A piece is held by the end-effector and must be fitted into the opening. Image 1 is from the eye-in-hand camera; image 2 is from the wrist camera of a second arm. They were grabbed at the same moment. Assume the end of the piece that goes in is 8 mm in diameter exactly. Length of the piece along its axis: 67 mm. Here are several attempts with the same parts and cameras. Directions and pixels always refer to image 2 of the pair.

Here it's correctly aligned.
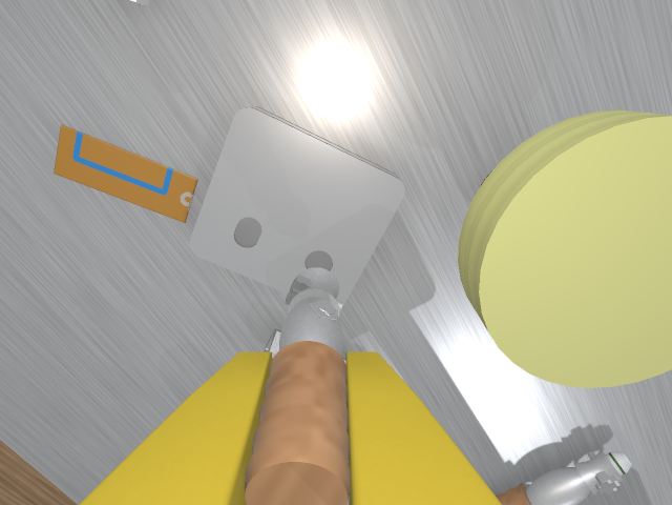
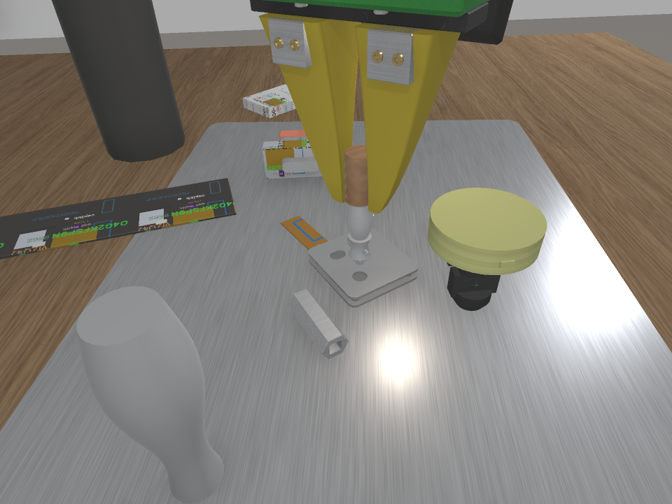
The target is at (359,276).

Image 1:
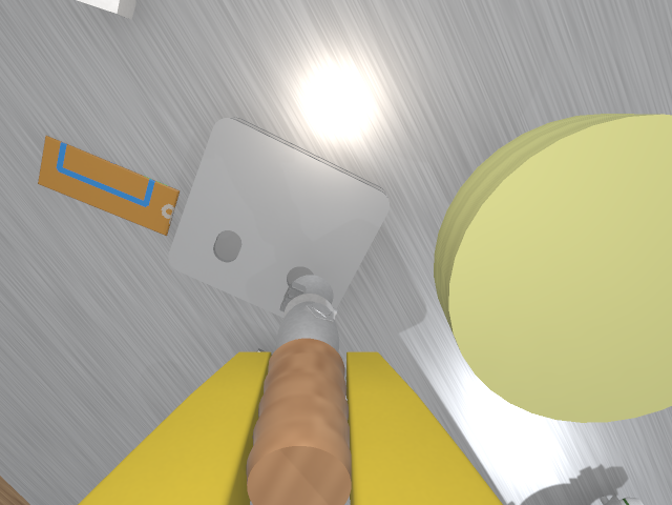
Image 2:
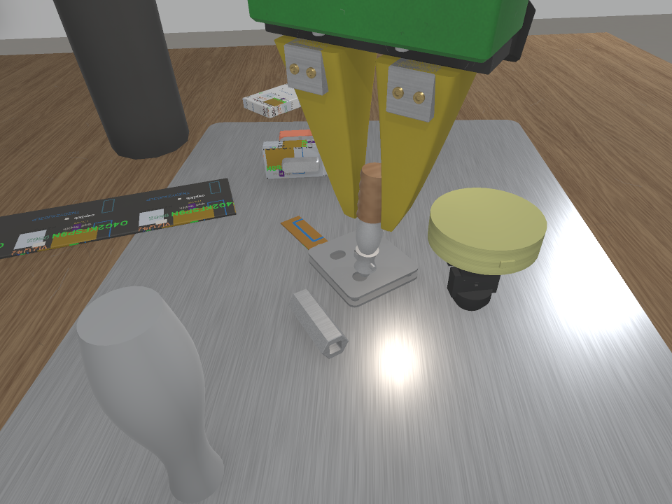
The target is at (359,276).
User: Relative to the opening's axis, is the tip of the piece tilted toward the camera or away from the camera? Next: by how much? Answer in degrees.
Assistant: away, 2 degrees
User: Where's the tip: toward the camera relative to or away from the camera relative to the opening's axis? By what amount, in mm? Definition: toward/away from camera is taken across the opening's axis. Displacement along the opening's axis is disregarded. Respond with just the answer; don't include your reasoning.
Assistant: toward, 2.4 mm
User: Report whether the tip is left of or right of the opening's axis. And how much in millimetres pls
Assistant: right, 2.6 mm
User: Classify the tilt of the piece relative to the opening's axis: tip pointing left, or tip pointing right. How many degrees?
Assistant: left, 5 degrees

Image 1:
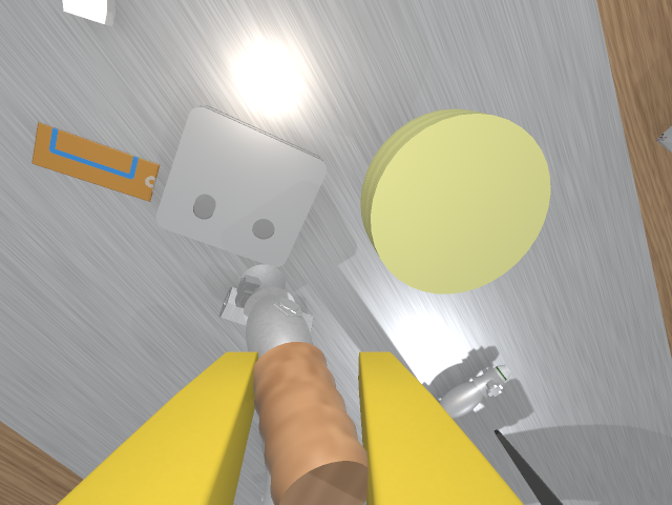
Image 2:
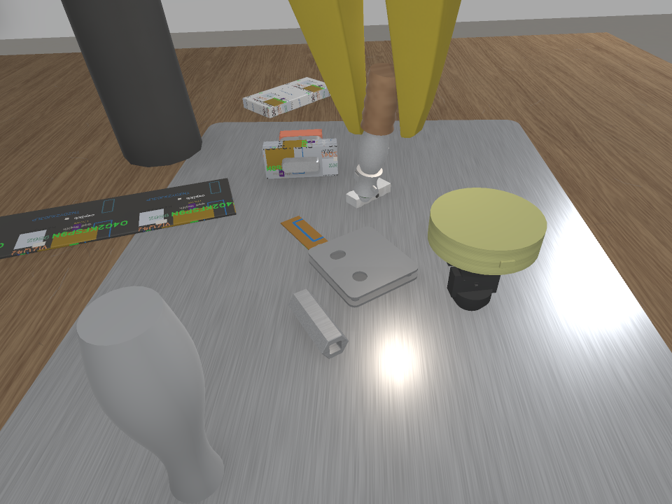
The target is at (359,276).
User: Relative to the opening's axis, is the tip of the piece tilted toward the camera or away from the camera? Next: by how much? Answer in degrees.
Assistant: away, 6 degrees
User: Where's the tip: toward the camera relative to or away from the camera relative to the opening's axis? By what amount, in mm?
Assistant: away, 4.2 mm
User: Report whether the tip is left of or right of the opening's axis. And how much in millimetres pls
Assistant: right, 2.4 mm
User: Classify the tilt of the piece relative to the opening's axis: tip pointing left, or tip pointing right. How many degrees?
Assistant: left, 7 degrees

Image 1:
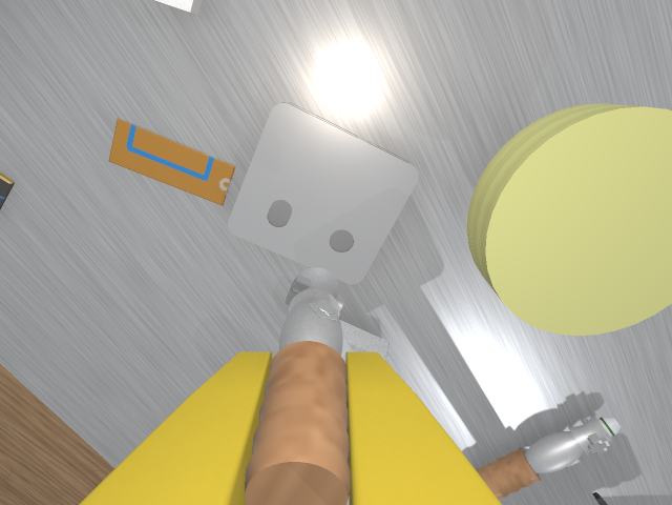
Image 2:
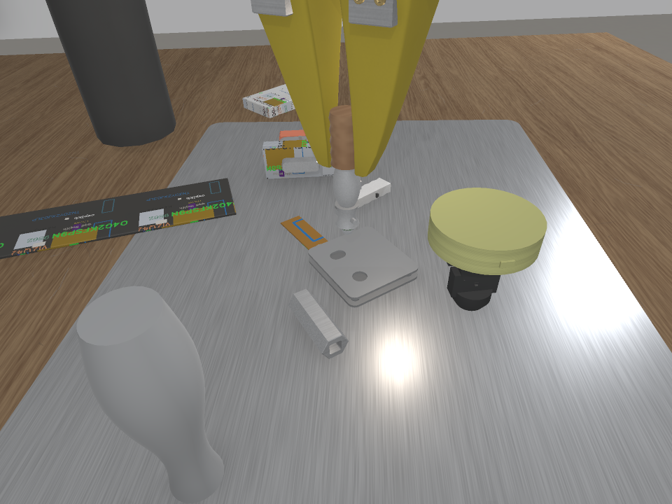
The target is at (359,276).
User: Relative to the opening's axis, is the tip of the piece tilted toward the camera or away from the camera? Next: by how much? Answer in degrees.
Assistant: 0 degrees
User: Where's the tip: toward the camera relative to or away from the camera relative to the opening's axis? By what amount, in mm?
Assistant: away, 3.5 mm
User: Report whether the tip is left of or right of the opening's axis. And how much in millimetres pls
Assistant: left, 6.5 mm
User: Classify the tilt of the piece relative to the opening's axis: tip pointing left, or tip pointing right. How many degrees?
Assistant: 0 degrees

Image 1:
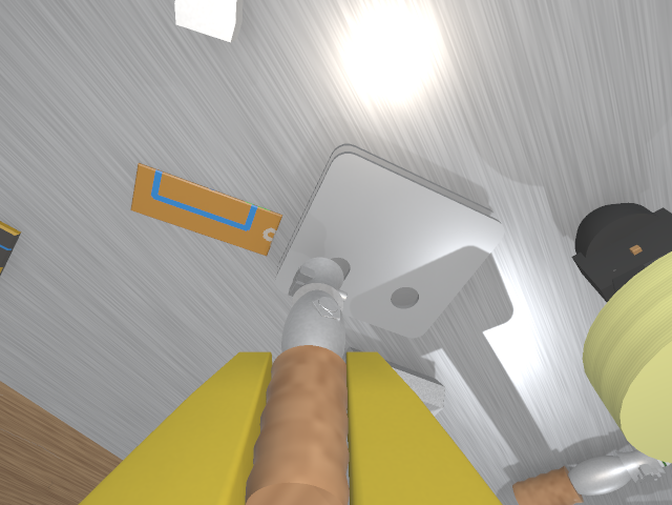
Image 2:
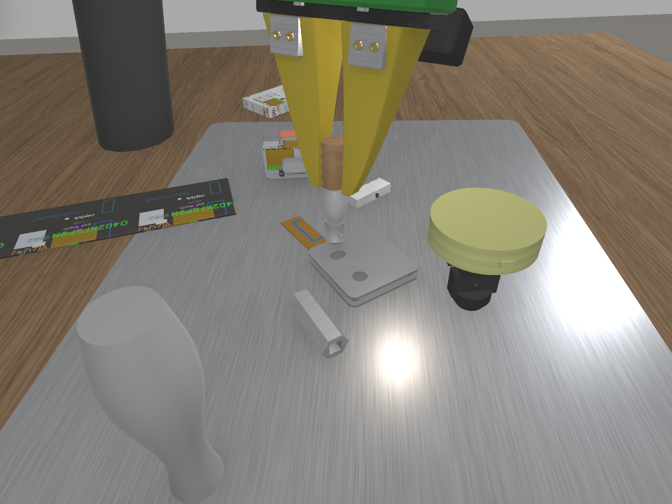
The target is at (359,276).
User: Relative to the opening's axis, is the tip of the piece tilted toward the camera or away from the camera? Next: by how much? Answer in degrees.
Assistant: toward, 4 degrees
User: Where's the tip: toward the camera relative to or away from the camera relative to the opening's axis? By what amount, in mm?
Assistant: away, 25.5 mm
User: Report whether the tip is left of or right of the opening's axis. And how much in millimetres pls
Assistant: left, 13.9 mm
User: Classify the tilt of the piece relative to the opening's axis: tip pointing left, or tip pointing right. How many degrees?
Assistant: left, 1 degree

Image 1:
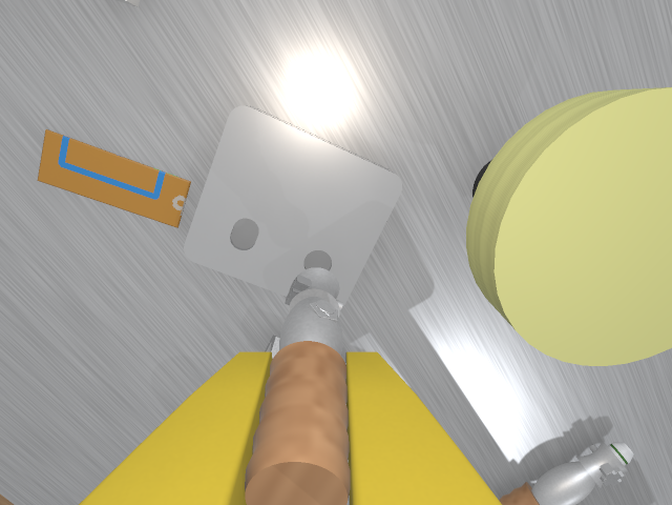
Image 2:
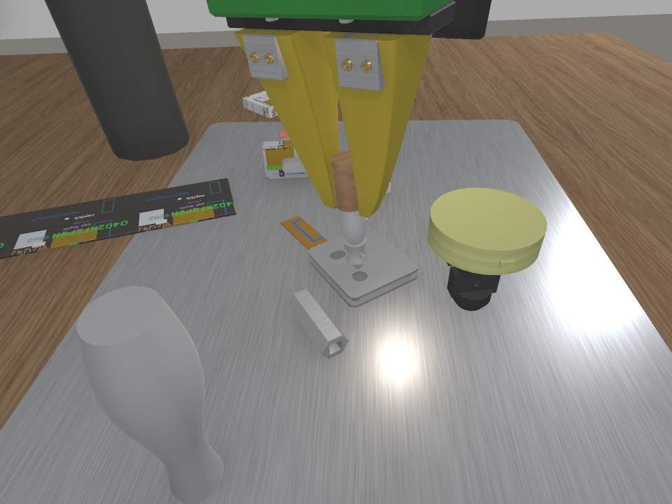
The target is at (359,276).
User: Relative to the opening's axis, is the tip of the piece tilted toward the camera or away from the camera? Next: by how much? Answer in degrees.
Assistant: 0 degrees
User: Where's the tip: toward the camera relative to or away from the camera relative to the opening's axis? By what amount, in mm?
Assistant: toward, 0.9 mm
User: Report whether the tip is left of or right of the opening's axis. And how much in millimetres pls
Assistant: left, 1.0 mm
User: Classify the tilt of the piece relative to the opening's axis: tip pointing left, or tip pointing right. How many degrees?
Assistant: right, 5 degrees
